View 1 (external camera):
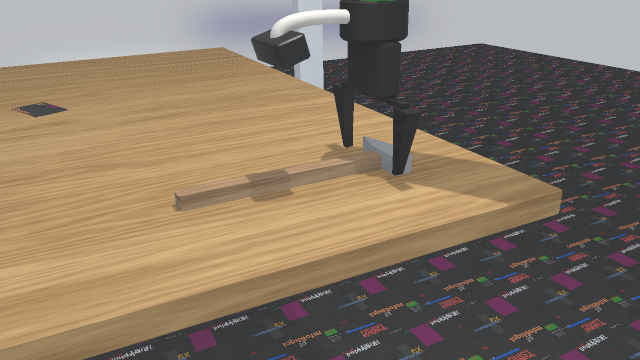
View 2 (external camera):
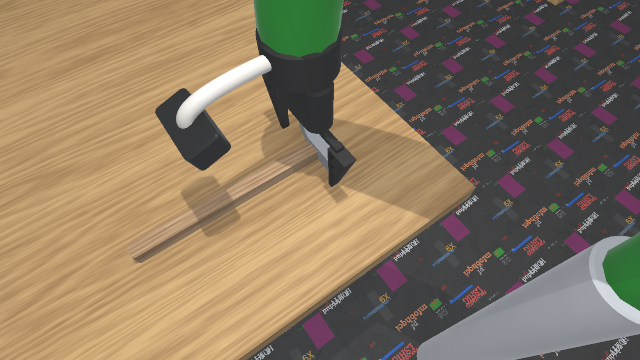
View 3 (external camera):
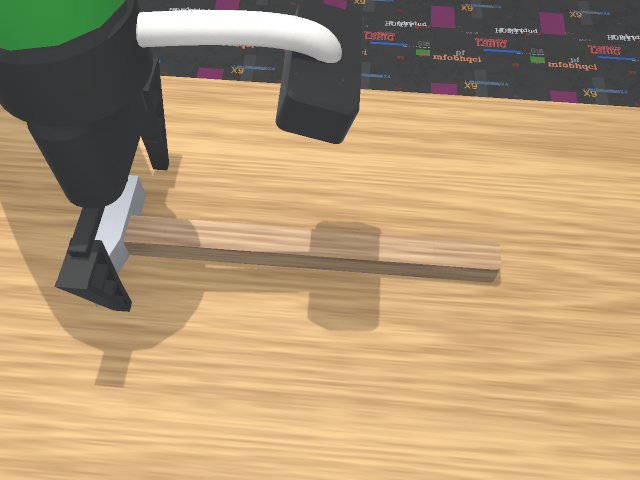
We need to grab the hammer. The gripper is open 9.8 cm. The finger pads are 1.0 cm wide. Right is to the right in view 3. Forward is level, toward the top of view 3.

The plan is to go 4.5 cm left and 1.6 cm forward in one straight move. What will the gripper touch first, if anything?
The hammer
